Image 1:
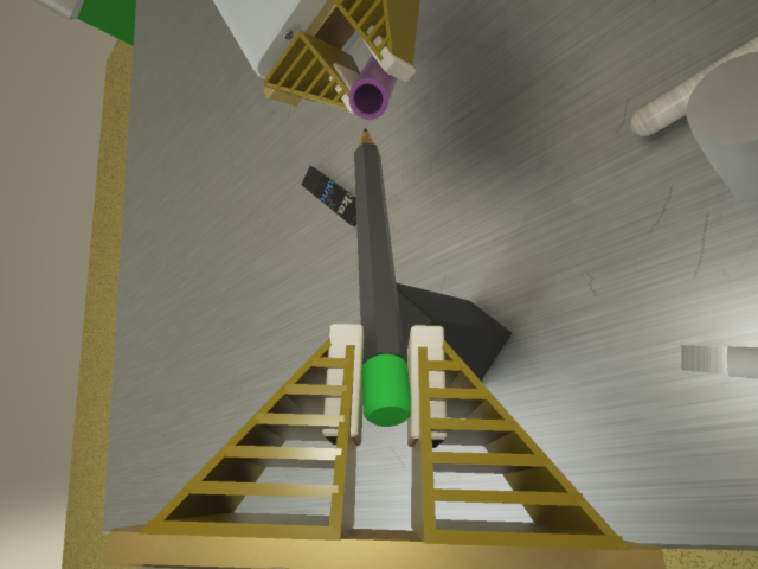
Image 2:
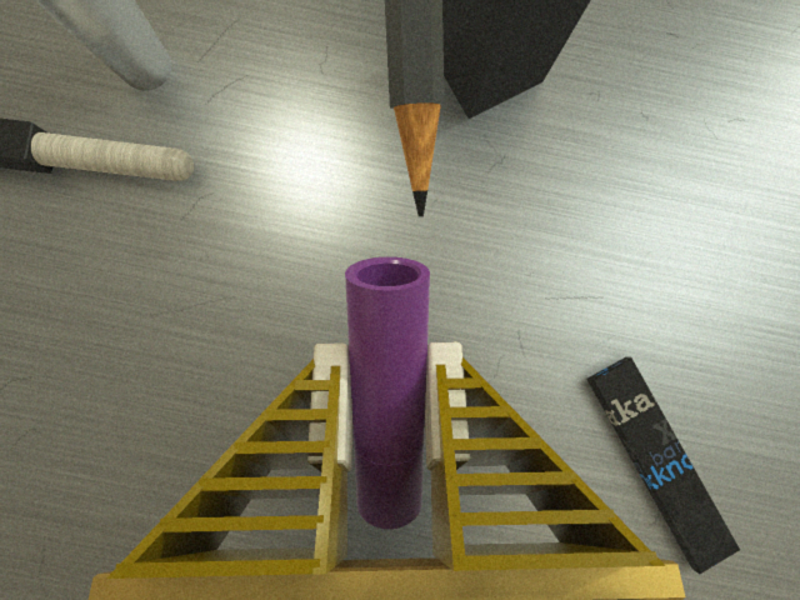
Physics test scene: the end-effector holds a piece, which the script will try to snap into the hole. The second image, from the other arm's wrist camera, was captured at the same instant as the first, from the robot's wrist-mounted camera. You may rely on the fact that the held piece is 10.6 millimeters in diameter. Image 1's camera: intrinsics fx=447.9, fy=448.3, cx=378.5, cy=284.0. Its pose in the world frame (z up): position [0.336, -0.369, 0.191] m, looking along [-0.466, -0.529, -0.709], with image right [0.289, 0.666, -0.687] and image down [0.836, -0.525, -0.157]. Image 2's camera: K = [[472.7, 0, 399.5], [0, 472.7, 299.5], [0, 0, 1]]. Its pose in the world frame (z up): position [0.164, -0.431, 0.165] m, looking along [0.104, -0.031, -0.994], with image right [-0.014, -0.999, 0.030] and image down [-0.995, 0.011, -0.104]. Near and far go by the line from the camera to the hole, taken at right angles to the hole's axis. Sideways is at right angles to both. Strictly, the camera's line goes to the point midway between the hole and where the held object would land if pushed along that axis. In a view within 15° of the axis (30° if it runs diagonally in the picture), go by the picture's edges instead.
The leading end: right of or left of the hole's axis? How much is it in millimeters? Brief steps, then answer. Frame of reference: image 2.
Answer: Leading end at (421, 216), hole at (387, 272)
Gap along the axis ≈ 9.6 mm
Pushed straight in, it lands at (419, 260)
Its miss has a component of 32.1 px right
Scale that way ≈ 4.81 px/mm
Offset = 32.1 / 4.81 = 6.7 mm
Final answer: right, 6.7 mm
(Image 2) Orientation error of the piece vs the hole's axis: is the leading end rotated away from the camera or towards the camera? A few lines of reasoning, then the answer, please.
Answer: If it were straight, the piece would be seen about 73° from end-on
It's seen about 85° from end-on
Its tail end leans 85 - 73 = 12° away from the camera, so its leading end points towards the camera
Final answer: towards
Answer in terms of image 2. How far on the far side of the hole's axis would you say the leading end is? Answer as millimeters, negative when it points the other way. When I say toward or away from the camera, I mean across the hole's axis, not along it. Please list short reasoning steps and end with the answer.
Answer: Image 2: leading end at (421, 216), hole at (387, 272)
Image 1: leading end at (365, 129), hole at (368, 99)
Let g be the gap along the axis, d the offset away from image 2's camera, and s the offset to the right in image 2
s ≈ 6.7 mm
In image 2 it looks 11.3 mm out along the axis: 0.92 g + 0.39 d - 0.01 s = 11.3
In image 1 it looks 4.2 mm across the axis (right is positive): 0.95 d - 0.31 s = 4.2
Solving: g = 9.6 mm, d = 6.6 mm
Final answer: 6.6
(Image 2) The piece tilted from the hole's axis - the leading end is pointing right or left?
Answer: right
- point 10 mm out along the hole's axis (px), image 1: (364, 107)
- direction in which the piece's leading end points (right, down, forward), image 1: [-0.06, -0.70, 0.71]
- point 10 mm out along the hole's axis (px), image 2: (387, 224)
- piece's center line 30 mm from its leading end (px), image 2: (415, 56)
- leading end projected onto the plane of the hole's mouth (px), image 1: (368, 121)
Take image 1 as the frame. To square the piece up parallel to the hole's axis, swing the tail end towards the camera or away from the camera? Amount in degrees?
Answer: towards, 1°
